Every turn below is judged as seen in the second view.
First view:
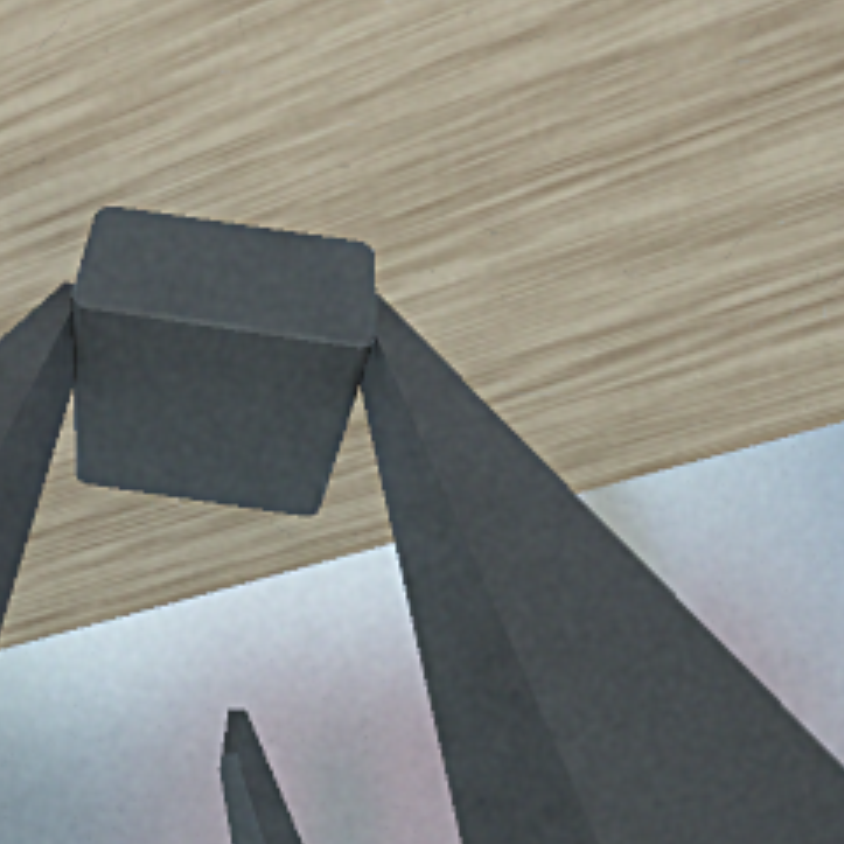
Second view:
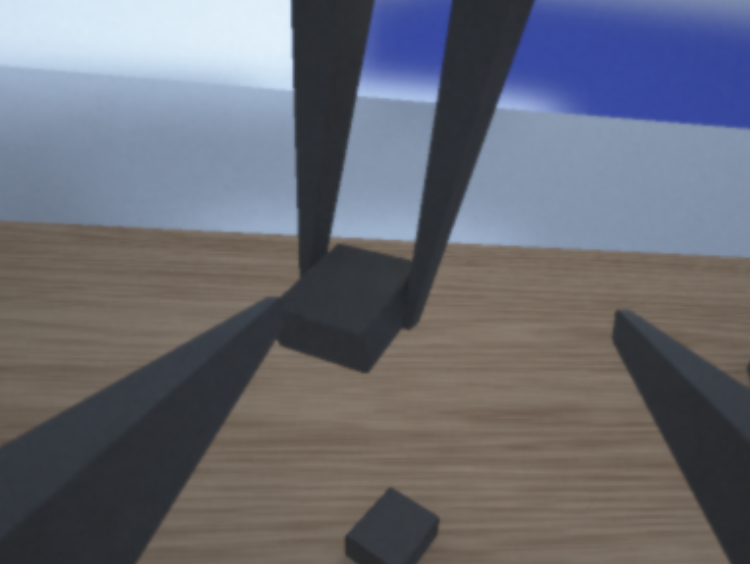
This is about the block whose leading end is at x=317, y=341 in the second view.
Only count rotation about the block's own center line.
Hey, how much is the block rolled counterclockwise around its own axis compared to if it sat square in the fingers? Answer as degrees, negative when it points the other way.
5
